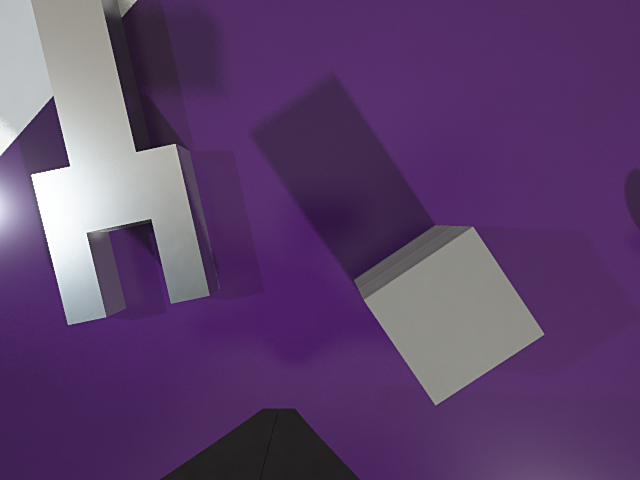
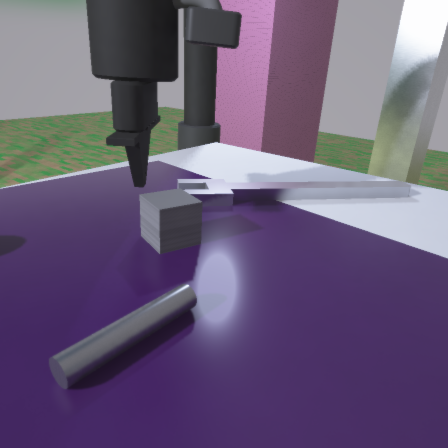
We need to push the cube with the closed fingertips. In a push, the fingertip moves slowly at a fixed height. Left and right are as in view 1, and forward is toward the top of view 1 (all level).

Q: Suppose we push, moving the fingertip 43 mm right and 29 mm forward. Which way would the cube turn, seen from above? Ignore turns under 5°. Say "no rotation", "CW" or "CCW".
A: no rotation

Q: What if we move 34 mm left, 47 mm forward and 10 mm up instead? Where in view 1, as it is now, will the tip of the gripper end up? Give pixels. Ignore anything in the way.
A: (159, 282)

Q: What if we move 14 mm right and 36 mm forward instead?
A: (321, 312)

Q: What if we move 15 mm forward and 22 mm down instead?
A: (285, 351)

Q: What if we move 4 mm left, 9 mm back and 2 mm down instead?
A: (269, 443)

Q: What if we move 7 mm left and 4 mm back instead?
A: (257, 432)

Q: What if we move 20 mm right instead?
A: (341, 421)

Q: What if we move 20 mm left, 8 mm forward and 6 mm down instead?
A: (221, 387)

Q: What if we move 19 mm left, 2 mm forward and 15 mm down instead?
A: (232, 395)
